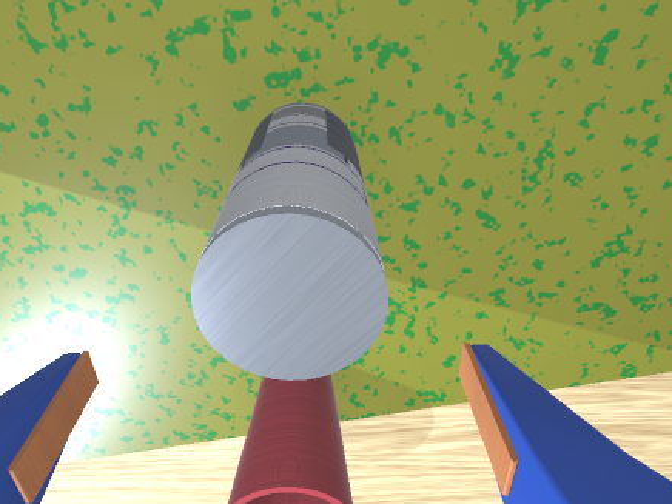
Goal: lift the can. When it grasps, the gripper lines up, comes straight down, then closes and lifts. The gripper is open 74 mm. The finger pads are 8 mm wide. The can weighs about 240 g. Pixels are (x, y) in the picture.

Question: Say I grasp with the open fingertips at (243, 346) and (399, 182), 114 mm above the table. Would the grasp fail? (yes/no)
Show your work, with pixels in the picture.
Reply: Way in: clear.
The fingers overlap it by 20 mm from their tips.
Width at the pads: 52 mm
Once gripped, the pads press on it about 5° from head-on.
Weight: about 240 g
Center of mass: (298, 210), 6 mm horizontally from the middle of where it's gripped
The pads can hold that.
Answer: no
